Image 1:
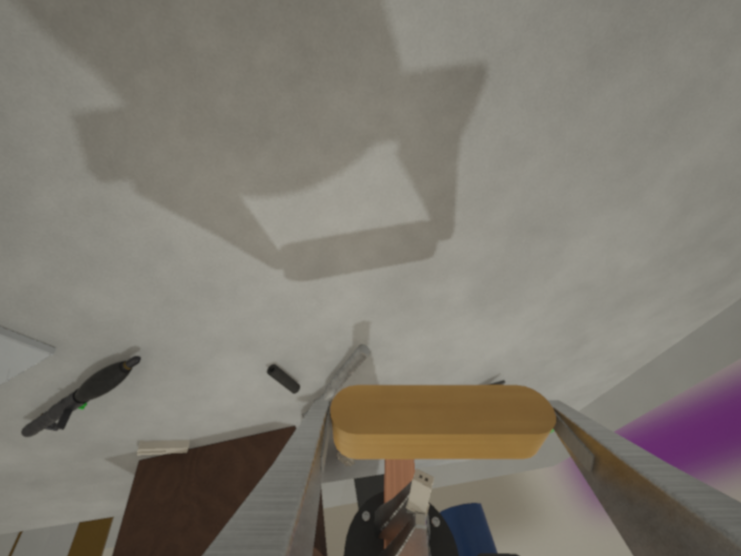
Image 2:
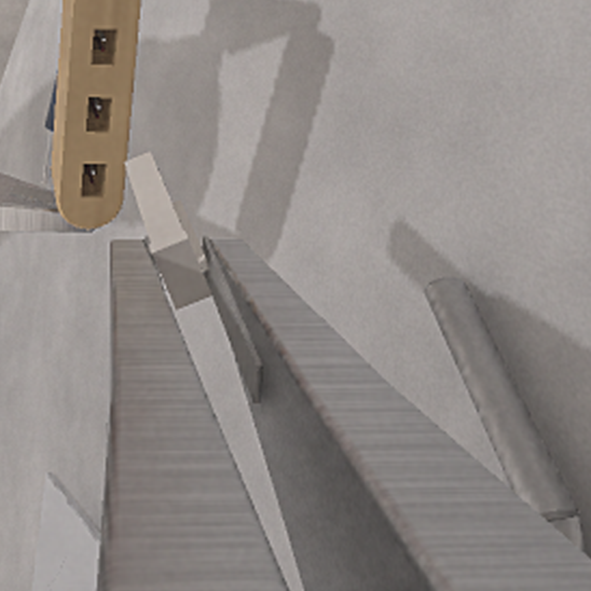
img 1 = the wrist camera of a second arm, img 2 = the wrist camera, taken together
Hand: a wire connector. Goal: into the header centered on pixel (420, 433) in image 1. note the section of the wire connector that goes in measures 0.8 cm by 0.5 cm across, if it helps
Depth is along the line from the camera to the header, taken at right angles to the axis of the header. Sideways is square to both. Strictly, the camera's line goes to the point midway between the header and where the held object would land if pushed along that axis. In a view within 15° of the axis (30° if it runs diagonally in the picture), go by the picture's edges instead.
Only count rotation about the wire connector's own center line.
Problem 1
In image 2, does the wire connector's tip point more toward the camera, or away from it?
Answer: away
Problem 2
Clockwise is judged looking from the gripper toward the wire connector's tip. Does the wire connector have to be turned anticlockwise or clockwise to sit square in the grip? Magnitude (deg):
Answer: clockwise, 23.5°
